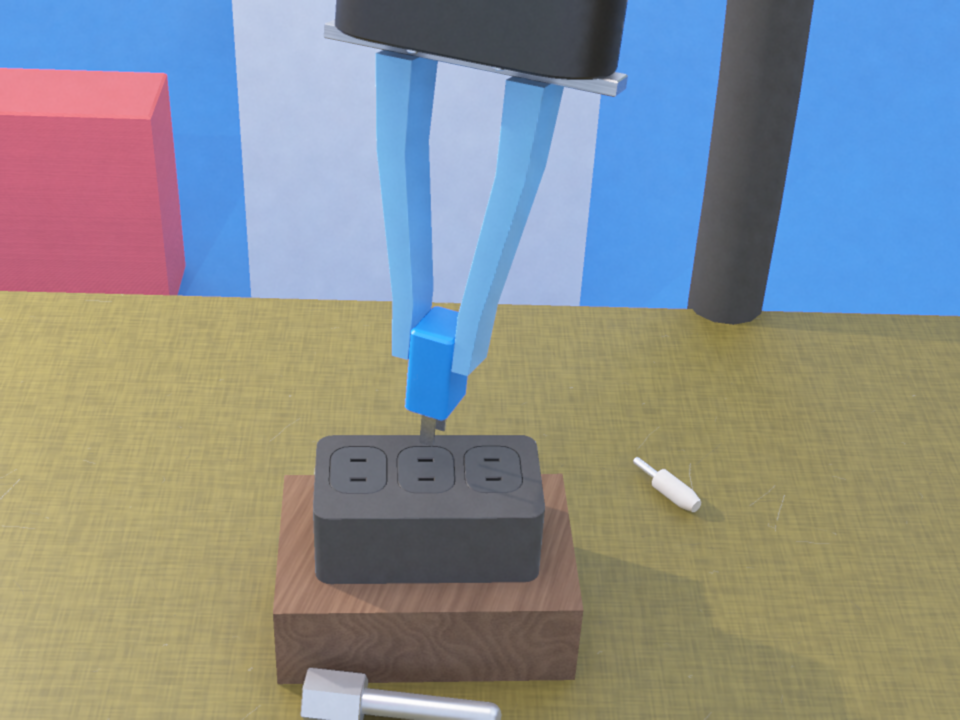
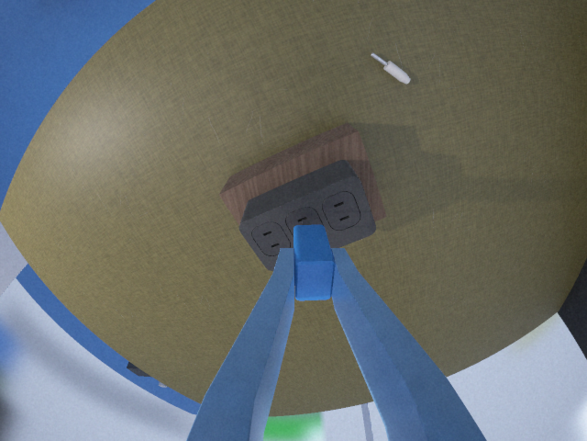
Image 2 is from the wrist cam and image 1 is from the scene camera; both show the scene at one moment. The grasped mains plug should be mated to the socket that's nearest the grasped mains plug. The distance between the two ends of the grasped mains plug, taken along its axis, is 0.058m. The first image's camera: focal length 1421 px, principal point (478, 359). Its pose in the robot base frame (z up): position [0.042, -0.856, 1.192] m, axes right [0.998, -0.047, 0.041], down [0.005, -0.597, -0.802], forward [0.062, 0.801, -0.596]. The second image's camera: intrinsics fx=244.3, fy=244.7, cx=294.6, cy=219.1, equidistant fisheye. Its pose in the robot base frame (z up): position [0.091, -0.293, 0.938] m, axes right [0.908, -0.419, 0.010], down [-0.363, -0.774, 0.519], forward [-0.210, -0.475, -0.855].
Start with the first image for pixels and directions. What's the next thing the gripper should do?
Swing the grasped mains plug's rear end 3 degrees left and 4 degrees towards the camera, pivoting on its tip. Turn it 25 degrees counterclockwise, as seen from its rear end. Shift the grasped mains plug 2.5 mm left and 6.2 mm towards the camera. Then push it straight in.
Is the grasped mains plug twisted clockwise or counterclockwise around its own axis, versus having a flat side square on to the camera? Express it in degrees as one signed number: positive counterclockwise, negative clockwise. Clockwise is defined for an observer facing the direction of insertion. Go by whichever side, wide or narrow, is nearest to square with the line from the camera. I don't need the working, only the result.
-20
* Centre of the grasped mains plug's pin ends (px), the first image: (432, 436)
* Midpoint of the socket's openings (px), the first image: (425, 469)
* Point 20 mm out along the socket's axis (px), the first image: (426, 433)
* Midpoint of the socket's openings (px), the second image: (305, 226)
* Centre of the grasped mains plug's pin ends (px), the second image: (306, 228)
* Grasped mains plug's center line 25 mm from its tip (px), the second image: (309, 248)
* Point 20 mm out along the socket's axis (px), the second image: (307, 242)
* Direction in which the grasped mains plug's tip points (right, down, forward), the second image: [-0.03, -0.44, 0.90]
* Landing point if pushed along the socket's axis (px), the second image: (305, 218)
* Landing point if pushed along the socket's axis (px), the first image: (431, 460)
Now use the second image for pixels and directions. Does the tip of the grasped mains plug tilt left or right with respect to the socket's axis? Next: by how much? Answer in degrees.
2 degrees left
